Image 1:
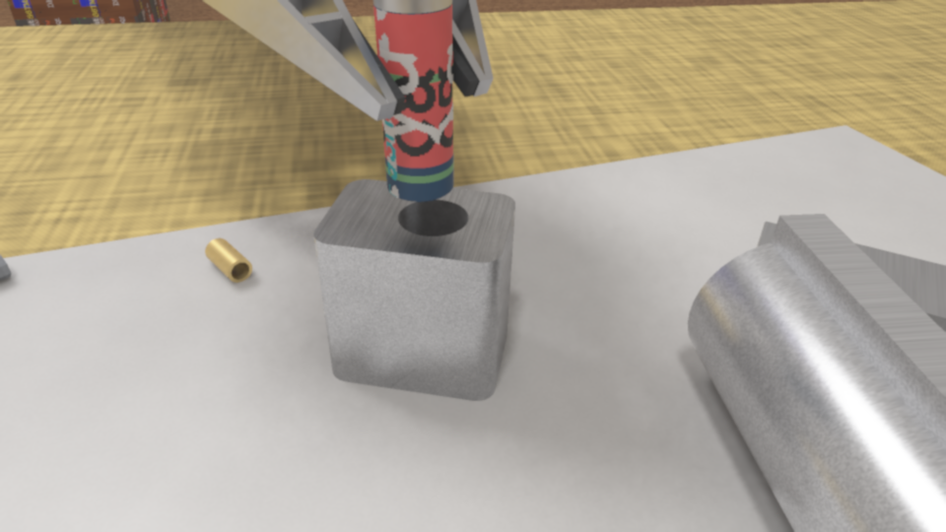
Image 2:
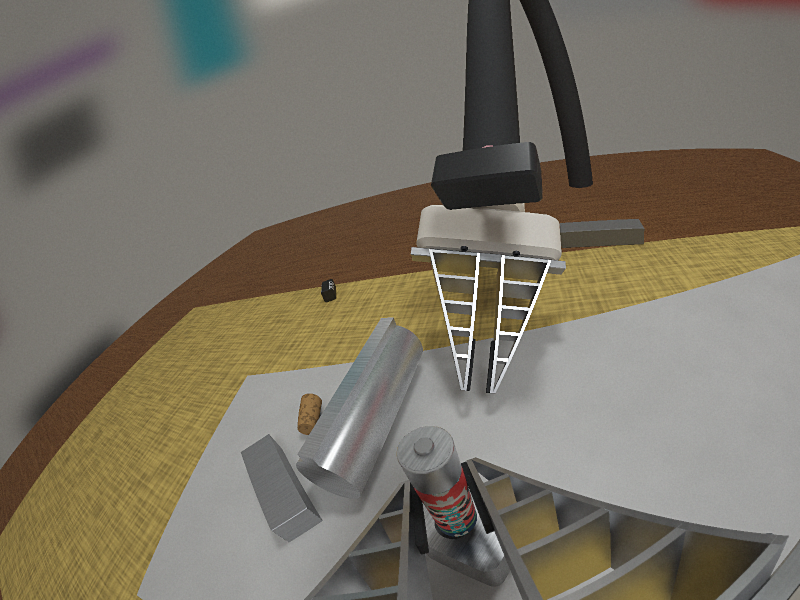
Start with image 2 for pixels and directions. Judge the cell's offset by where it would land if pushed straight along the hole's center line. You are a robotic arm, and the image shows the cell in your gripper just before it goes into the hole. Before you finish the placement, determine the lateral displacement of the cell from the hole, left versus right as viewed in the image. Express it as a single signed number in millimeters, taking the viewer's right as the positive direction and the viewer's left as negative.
+1.1 mm
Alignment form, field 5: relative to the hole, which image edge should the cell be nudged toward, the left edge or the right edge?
Left edge
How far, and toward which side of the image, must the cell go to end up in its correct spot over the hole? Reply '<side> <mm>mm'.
left 1.1mm
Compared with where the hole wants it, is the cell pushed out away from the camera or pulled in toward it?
Pulled in
